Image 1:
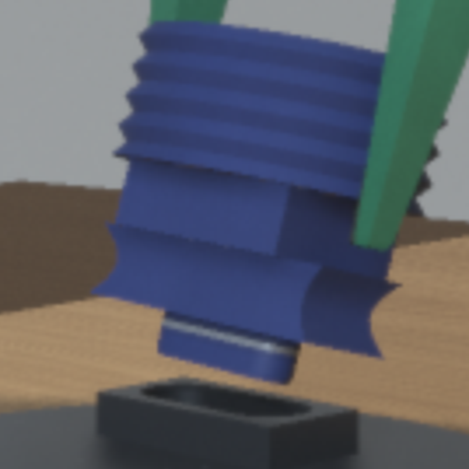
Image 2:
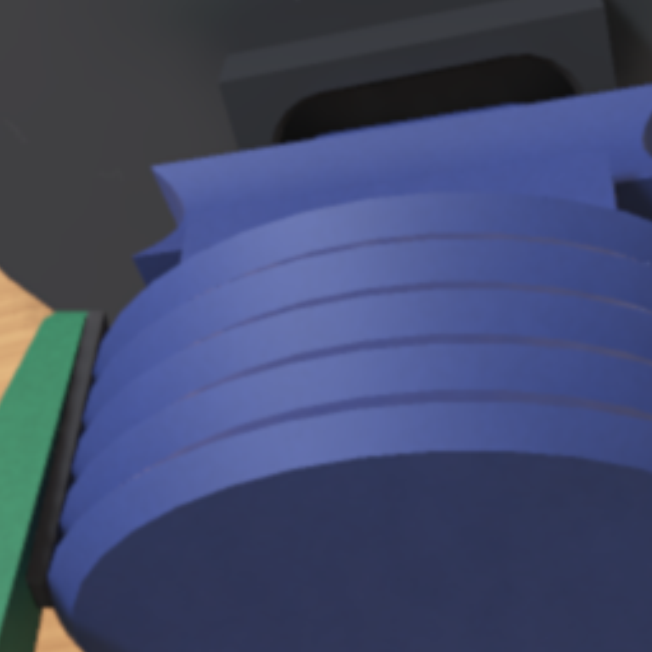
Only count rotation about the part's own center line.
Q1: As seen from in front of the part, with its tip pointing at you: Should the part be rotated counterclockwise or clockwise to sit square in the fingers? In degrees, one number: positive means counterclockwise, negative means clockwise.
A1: 11.8
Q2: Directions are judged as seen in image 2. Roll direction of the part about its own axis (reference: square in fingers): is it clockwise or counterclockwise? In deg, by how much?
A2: counterclockwise, 11.8°
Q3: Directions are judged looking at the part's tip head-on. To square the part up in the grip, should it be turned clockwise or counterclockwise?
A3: counterclockwise
